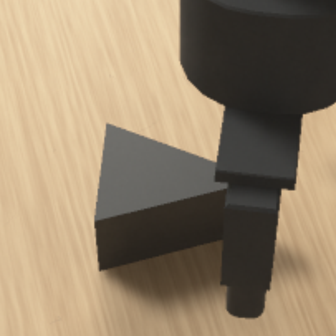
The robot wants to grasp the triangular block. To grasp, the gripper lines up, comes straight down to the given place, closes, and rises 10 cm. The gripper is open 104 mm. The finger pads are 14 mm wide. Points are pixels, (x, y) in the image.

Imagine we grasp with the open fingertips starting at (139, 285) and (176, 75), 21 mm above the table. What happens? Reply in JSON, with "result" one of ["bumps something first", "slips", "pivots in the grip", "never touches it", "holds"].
{"result": "holds"}
